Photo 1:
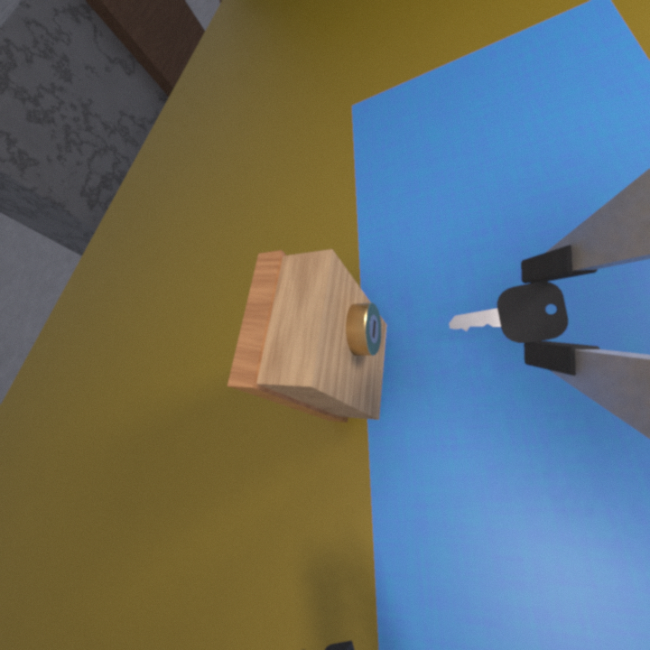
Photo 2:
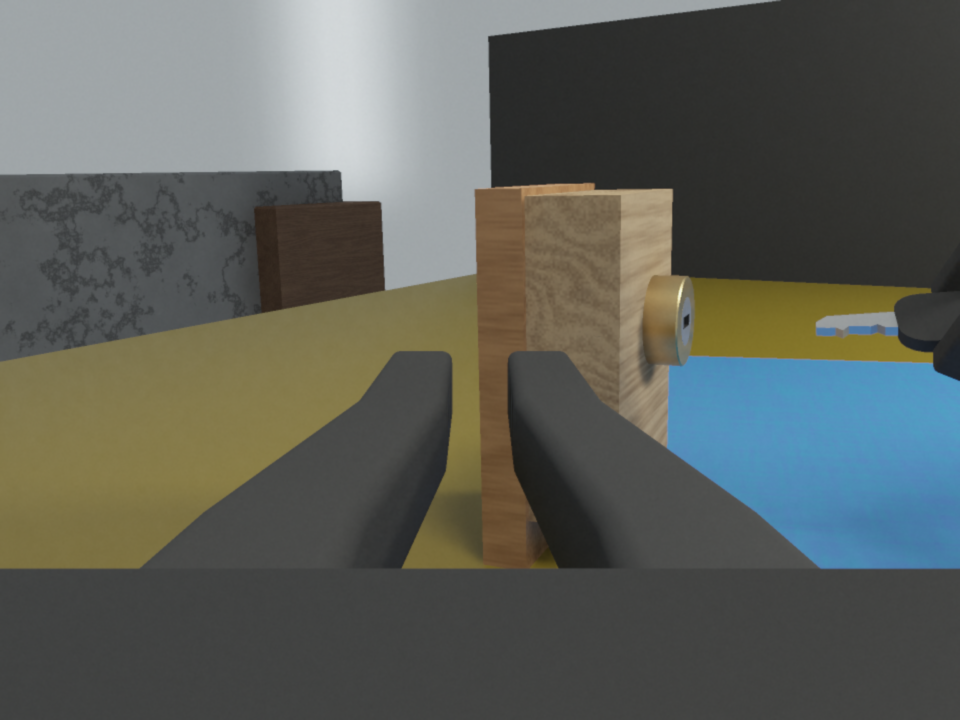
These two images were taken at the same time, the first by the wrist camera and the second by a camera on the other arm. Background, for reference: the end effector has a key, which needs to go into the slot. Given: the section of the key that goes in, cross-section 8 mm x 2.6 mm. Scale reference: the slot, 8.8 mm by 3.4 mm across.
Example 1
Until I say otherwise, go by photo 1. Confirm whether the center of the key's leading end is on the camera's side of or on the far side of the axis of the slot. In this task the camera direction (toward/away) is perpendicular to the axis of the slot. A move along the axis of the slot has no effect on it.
far side
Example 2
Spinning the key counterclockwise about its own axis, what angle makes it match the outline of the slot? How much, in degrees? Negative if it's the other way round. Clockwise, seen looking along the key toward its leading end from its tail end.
-23
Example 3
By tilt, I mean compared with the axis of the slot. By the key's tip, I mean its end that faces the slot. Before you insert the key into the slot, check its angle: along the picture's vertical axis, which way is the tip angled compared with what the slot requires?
Down
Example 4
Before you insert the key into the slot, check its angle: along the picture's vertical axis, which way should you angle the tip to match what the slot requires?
Up
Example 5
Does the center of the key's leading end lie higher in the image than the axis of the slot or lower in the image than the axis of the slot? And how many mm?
0.5 mm higher
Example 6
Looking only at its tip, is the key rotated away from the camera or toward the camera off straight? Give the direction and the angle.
Away from the camera, 3°
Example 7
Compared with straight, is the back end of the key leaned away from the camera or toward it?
Toward the camera
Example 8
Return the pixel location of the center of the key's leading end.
[450, 325]
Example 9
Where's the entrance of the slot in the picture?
[374, 329]
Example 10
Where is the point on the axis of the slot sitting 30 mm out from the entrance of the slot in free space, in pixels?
[437, 327]
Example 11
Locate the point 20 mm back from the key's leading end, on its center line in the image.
[499, 317]
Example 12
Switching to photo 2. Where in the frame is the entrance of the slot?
[686, 321]
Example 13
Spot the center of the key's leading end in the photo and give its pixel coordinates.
[816, 328]
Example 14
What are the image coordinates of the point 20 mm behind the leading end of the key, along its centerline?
[896, 323]
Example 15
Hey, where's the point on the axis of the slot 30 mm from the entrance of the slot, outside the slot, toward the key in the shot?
[796, 326]
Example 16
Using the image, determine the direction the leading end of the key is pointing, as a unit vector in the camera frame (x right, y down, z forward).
[-0.95, 0.06, 0.31]
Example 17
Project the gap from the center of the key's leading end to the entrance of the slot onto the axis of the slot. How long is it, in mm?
35.1 mm
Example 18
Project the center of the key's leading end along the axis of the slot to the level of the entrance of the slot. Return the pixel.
[686, 323]
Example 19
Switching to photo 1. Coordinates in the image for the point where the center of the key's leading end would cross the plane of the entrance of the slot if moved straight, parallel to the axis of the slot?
[374, 328]
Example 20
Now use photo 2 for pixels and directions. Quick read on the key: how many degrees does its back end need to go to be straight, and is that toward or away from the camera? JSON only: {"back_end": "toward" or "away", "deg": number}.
{"back_end": "toward", "deg": 5}
